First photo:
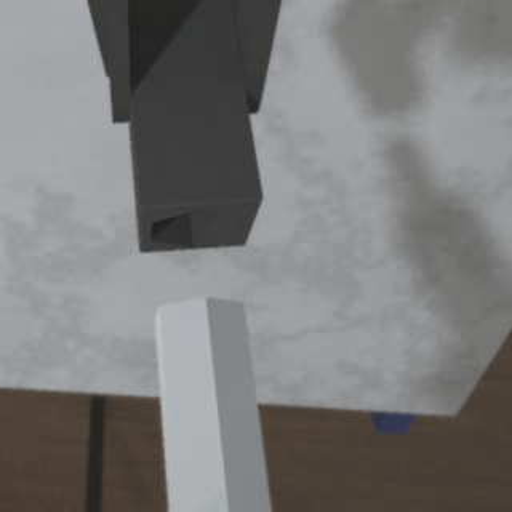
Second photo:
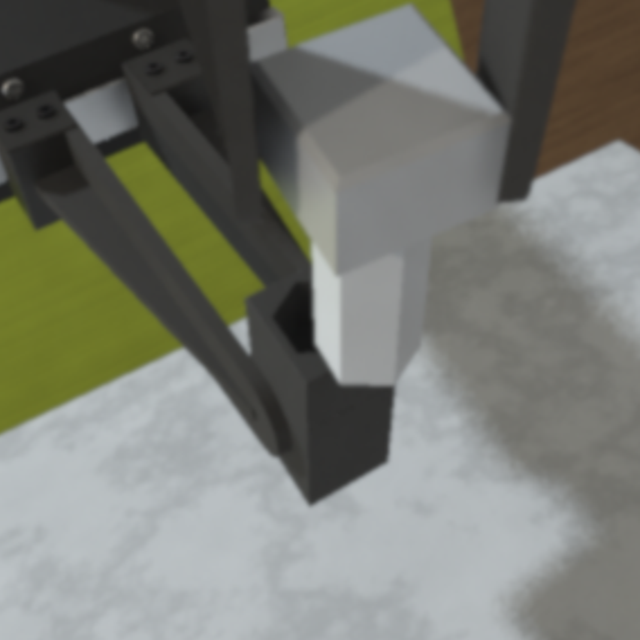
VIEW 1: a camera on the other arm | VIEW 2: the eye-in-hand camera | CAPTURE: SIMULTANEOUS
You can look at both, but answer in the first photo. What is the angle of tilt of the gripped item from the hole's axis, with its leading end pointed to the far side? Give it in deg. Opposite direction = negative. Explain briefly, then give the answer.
If it were straight, the gripped item would be seen about 76° from end-on
It's seen about 76° from end-on
Its back end leans 76 - 76 = 0°
Final answer: 0
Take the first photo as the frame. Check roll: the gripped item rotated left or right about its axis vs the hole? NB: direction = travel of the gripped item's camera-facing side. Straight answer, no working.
Right
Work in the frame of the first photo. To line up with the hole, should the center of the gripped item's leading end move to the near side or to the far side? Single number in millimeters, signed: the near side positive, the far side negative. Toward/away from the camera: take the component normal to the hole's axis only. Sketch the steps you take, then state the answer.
The first photo: leading end at (198, 310), hole at (197, 228)
The second photo: leading end at (368, 344), hole at (321, 315)
Let g be the gap along the axis, d the offset away from the first photo's camera, and s the offset to the right in the first photo
s ≈ -1.3 mm
In the first photo it looks 13.0 mm out along the axis: 0.94 g + 0.34 d = 13.0
In the second photo it looks -4.3 mm out along the axis: 0.56 g - 0.66 d + 0.5 s = -4.3
Solving: g = 9.1 mm, d = 13.2 mm
Final answer: 13.2
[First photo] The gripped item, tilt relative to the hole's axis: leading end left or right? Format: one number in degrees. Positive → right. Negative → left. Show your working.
Leading end at (198, 310)
20 mm back along its center line: (211, 442)
If it were straight, that would be at (213, 442)
The difference has a component of 1.9 px left
At about 6.68 px/mm, that's 1.9 / 6.68 = 0.3 mm
Its back end leans asin(0.3 / 20) = 1° that way, so its leading end points right
Final answer: 1
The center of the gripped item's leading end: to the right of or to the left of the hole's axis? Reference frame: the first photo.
Left
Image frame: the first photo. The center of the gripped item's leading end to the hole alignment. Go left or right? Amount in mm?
1.3 mm right
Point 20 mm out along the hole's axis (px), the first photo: (213, 363)
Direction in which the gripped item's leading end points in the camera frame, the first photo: [-0.06, -0.88, 0.47]
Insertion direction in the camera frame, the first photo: [-0.07, -0.88, 0.47]
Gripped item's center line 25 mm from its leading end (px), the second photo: (371, 243)
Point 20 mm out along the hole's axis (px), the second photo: (320, 239)
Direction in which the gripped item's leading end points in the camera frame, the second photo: [0.02, 0.63, 0.78]
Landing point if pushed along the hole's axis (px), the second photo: (366, 376)
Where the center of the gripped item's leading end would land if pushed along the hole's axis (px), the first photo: (192, 256)
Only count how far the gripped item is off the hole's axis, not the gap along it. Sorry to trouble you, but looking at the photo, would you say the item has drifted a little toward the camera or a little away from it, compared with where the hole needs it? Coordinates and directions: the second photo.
toward
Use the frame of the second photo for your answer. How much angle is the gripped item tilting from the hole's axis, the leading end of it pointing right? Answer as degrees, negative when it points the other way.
1
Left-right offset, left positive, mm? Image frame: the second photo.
-7.4 mm
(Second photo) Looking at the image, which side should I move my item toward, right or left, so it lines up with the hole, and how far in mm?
Left, 7.4 mm
